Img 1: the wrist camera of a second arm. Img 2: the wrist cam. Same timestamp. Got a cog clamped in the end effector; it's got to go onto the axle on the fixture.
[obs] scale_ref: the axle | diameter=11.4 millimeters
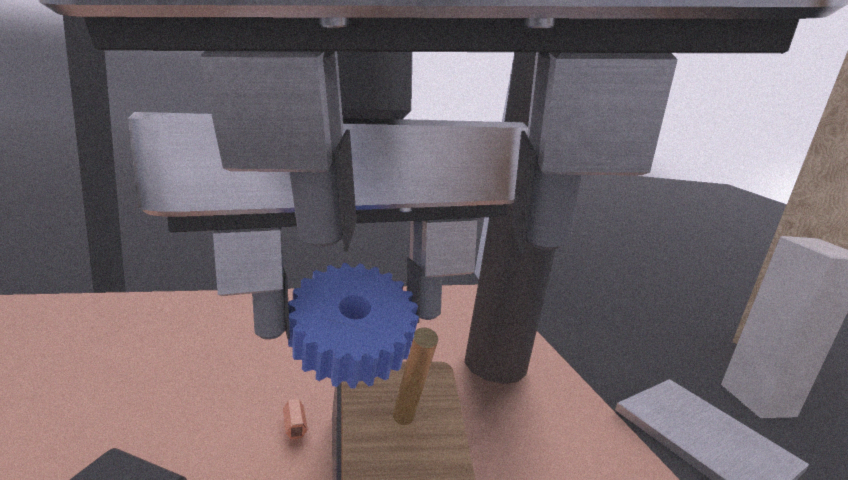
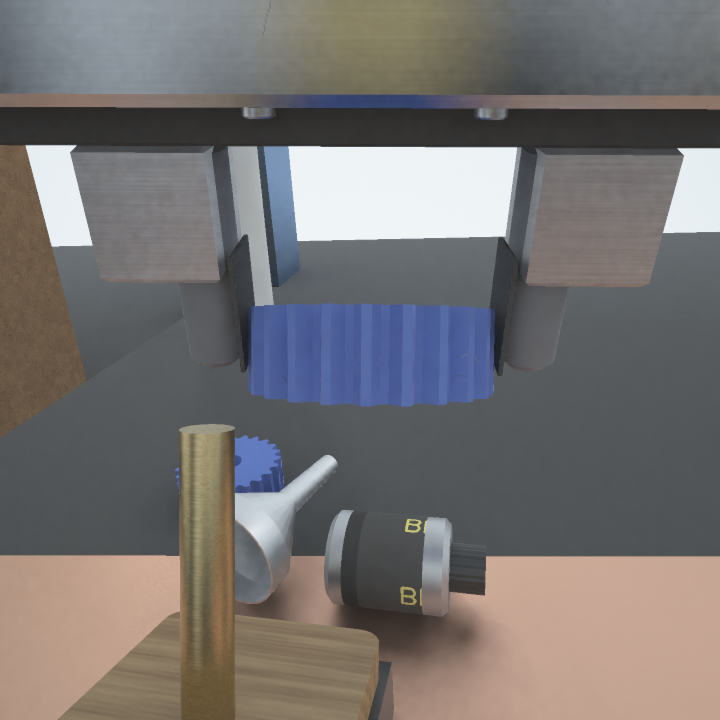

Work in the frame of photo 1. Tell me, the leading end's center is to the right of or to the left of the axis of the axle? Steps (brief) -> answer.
Leading end at (351, 335), axle at (425, 337)
Gap along the axis ≈ 8.6 mm
Pushed straight on, it lands at (349, 348)
Its miss has a component of 72.5 px to the left
Scale that way ≈ 2.33 px/mm
Offset = 72.5 / 2.33 = 31.1 mm
Answer: Left
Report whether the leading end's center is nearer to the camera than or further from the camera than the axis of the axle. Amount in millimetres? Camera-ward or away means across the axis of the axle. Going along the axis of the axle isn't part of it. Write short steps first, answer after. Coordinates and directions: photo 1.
Photo 1: leading end at (351, 335), axle at (425, 337)
Photo 2: leading end at (370, 390), axle at (207, 428)
Let g be the gap along the axis, d the offset away from photo 1's camera, and s the offset to the right in photo 1
s ≈ -31.1 mm
In photo 1 it looks -7.6 mm out along the axis: 0.65 g + 0.75 d + 0.08 s = -7.6
In photo 2 it looks 6.8 mm out along the axis: 0.98 g - 0.13 d + 0.11 s = 6.8
Solving: g = 8.5 mm, d = -14.2 mm
Answer: 14.2 mm nearer
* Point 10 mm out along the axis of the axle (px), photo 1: (430, 322)
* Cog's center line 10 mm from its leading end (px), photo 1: (353, 318)
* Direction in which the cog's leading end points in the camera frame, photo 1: [-0.18, 0.76, 0.62]
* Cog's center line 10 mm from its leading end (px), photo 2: (371, 342)
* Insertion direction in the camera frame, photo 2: [-0.01, 1.00, 0.05]
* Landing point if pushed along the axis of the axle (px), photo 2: (369, 431)
